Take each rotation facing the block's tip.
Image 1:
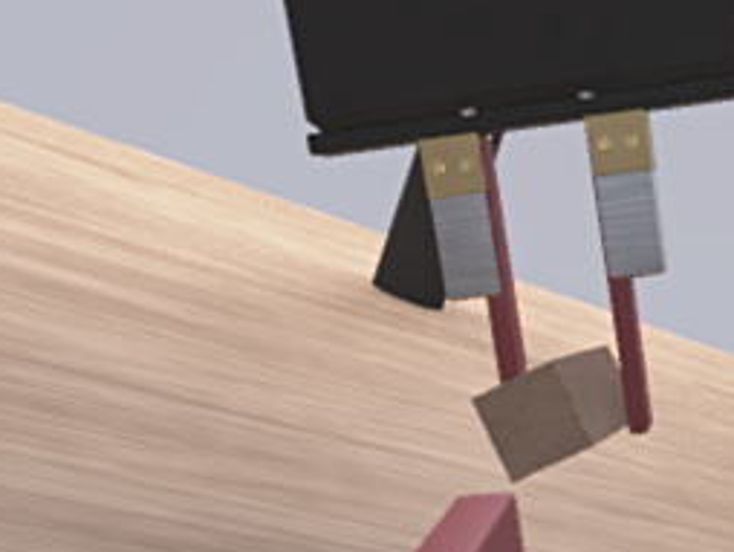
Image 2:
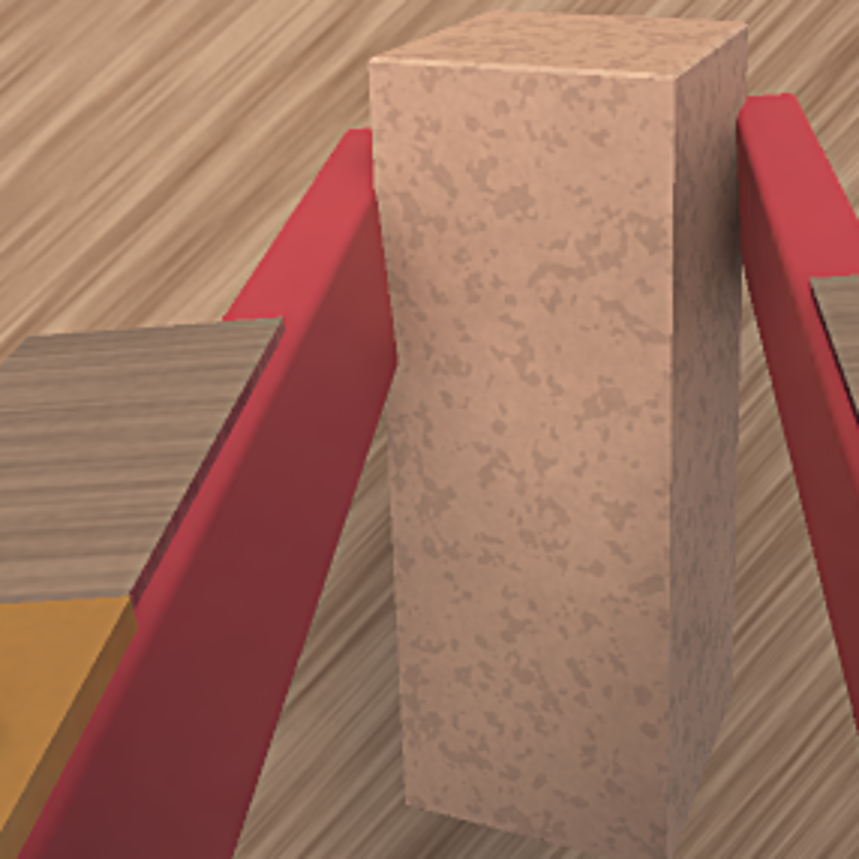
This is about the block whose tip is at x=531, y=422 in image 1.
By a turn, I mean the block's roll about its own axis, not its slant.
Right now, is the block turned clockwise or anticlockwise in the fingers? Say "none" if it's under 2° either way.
anticlockwise
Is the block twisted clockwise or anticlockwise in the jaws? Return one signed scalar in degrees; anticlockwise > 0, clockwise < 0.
18
